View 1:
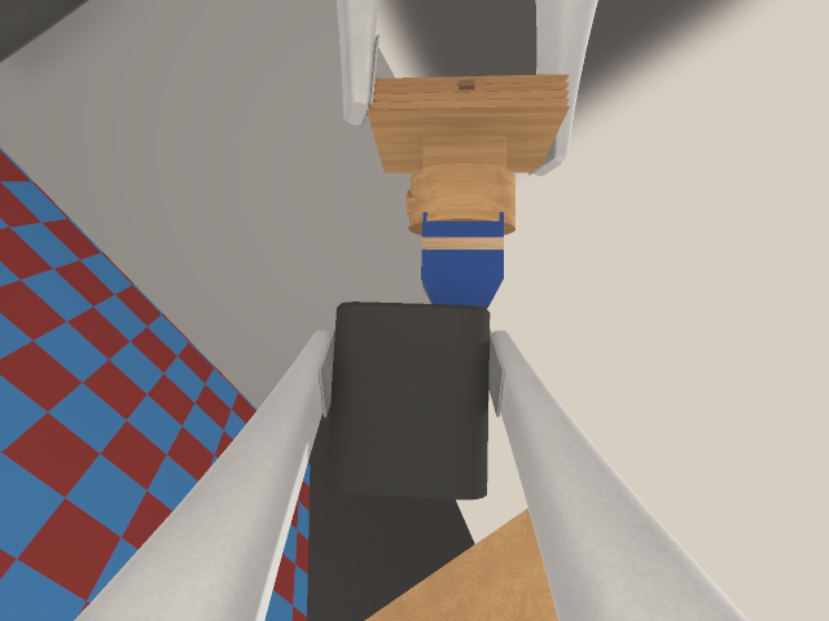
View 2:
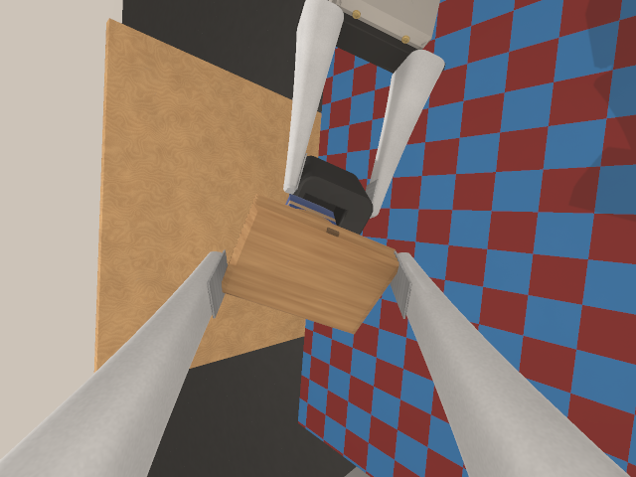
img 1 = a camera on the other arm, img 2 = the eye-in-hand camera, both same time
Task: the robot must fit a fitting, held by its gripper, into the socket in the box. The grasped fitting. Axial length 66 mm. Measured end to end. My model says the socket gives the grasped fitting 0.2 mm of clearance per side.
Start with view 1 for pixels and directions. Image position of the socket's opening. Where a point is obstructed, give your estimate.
x=429, y=312

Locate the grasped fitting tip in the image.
x=460, y=307

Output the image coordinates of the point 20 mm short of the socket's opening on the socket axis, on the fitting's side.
x=432, y=251

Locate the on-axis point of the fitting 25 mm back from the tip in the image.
x=461, y=231

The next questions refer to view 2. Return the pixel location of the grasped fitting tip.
x=305, y=209

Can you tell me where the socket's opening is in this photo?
x=321, y=214

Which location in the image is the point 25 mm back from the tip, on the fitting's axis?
x=307, y=229

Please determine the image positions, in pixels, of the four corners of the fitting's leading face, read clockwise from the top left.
x=295, y=195, x=323, y=207, x=315, y=222, x=288, y=210

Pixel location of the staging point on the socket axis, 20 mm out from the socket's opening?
x=323, y=229

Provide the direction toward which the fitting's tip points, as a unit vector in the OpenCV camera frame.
[-0.05, -0.48, 0.87]

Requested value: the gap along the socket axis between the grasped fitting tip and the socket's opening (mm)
1.8

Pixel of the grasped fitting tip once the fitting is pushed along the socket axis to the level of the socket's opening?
x=305, y=207

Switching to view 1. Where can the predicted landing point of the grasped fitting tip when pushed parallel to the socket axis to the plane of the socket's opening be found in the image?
x=460, y=313

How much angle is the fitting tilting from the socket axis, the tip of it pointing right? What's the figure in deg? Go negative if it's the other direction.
1

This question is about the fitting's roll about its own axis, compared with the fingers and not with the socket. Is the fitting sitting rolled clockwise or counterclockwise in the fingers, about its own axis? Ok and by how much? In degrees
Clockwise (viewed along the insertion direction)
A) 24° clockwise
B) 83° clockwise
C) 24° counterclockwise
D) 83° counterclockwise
A
